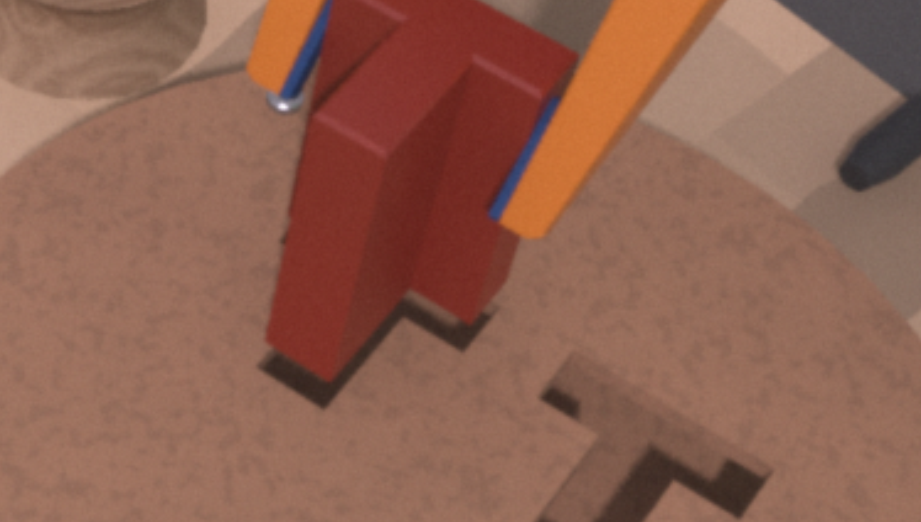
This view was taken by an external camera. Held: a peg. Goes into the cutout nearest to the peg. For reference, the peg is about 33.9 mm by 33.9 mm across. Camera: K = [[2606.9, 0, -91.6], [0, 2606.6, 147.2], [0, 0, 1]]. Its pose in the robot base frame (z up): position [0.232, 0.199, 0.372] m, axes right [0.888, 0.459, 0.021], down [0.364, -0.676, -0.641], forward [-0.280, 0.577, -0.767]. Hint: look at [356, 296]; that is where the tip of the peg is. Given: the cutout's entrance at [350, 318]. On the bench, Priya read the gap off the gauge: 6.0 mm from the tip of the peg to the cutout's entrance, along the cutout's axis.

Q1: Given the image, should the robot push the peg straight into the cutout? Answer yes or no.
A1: Yes. It's lined up and straight, so push it straight in.
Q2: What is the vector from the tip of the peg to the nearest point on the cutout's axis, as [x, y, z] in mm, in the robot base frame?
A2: [-0.1, 0.0, 0.0]
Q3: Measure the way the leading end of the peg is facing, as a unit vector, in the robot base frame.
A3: [0.00, 0.00, -1.00]
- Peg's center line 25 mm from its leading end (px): [381, 195]
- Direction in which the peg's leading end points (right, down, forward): [-0.02, 0.64, 0.77]
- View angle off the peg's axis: 38°
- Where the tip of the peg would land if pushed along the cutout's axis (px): [350, 318]
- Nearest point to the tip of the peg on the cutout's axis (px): [355, 295]
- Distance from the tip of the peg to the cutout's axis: 0.1 mm
